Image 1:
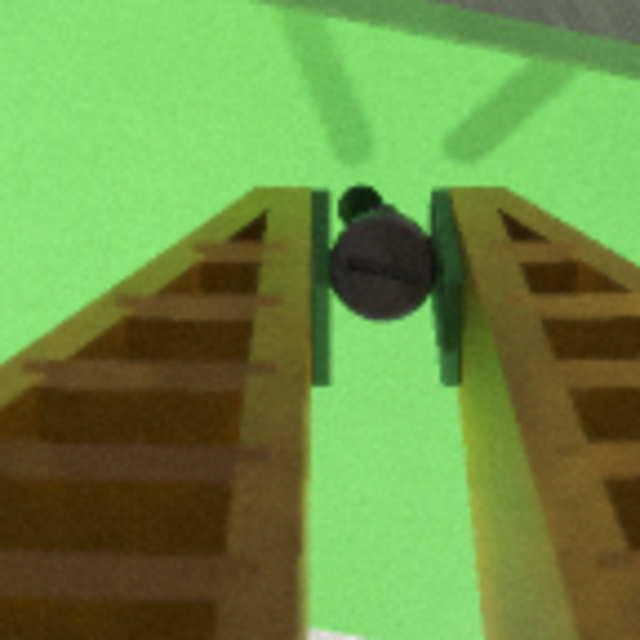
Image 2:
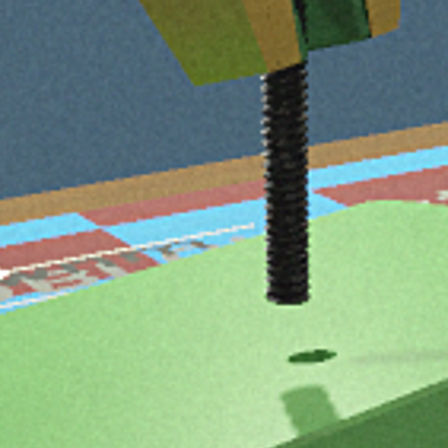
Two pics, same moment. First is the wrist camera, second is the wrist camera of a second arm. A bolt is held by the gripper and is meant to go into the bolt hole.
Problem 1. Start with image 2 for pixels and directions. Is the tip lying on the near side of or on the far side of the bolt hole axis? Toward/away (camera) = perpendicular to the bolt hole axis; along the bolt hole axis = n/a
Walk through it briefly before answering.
Image 2: tip at [287, 299], bolt hole at [311, 357]
Image 1: tip at [383, 225], bolt hole at [361, 208]
Let g be the gap along the axis, d the offset away from image 2's camera, and s the offset to the right in image 2
s ≈ -1.2 mm
In image 2 it looks 5.2 mm out along the axis: 0.97 g + 0.26 d = 5.2
In image 1 it looks 1.9 mm across the axis (right is positive): -0.8 d - 0.6 s = 1.9
Solving: g = 5.8 mm, d = -1.5 mm
Answer: near side
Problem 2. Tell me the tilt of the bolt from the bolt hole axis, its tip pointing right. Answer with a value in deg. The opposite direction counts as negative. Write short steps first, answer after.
Tip at [287, 299]
10 mm back along its center line: [286, 185]
If it were straight, that would be at [269, 183]
The difference has a component of 16.5 px right
At about 11.84 px/mm, that's 16.5 / 11.84 = 1.4 mm
Its tail end leans asin(1.4 / 10) = 8° that way, so its tip points left
Answer: -8
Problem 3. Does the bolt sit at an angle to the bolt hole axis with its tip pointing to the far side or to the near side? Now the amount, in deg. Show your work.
Tip at [287, 299]
10 mm back along its center line: [286, 185]
If it were straight, that would be at [269, 183]
The difference has a component of 2.0 px to the near side
At about 2.29 px/mm, that's 2.0 / 2.29 = 0.9 mm
Its tail end leans asin(0.9 / 10) = 5° that way, so its tip points to the far side
Answer: far side, 5 degrees
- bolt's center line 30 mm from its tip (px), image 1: [382, 267]
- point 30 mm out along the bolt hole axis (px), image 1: [362, 309]
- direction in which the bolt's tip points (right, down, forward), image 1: [0.04, 0.03, 1.00]
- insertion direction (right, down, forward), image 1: [0.02, -0.13, 0.99]
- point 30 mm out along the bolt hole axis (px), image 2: [255, 5]
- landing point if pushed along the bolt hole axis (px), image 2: [298, 363]
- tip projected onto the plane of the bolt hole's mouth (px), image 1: [382, 209]
